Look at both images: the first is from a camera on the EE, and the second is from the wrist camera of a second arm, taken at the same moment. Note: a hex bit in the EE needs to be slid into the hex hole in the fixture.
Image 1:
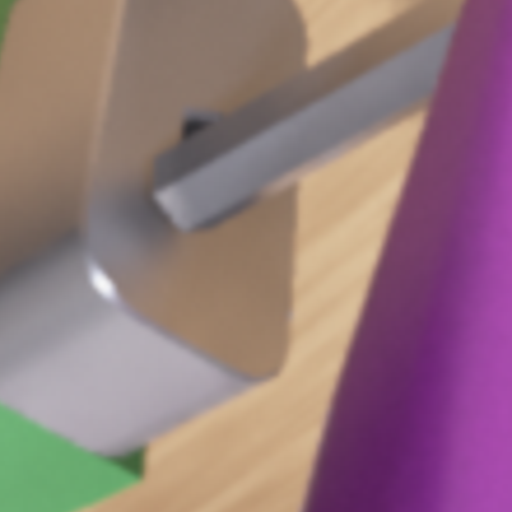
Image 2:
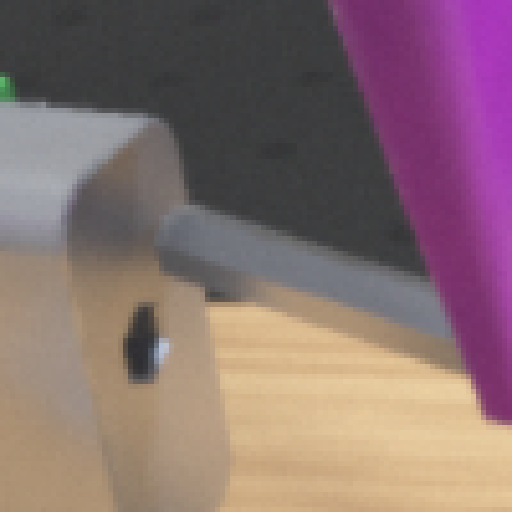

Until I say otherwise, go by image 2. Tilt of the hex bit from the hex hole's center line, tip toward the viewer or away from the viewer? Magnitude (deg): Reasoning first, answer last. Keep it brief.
If it were straight, the hex bit would be seen about 61° from end-on
It's seen about 59° from end-on
Its rear end leans 61 - 59 = 2° toward the viewer, so its tip points away from the viewer
Answer: 2° away
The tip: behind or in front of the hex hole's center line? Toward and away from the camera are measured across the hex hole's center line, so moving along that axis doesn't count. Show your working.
Image 2: tip at (172, 237), hex hole at (145, 343)
Image 1: tip at (176, 196), hex hole at (217, 152)
Let g be the gap along the axis, d the offset away from image 2's camera, and s the offset downward in image 2
s ≈ -10.9 mm
In image 2 it looks 1.1 mm out along the axis: 0.87 g + 0.49 d + 0.01 s = 1.1
In image 1 it looks 1.3 mm across the axis (down is positive): -1.0 d - 0.03 s = 1.3
Solving: g = 1.9 mm, d = -1.0 mm
Answer: in front
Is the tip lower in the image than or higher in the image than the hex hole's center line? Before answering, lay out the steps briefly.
Tip at (172, 237), hex hole at (145, 343)
Gap along the axis ≈ 2.0 mm
Pushed straight in, it lands at (155, 235)
Its miss has a component of 108.3 px toward the top of the picture
Scale that way ≈ 9.91 px/mm
Offset = 108.3 / 9.91 = 10.9 mm
Answer: higher
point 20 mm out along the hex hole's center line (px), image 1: (381, 47)
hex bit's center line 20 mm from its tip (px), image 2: (341, 293)
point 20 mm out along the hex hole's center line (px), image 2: (322, 370)
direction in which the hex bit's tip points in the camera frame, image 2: [-0.85, -0.31, 0.43]
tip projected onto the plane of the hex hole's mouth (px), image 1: (160, 206)
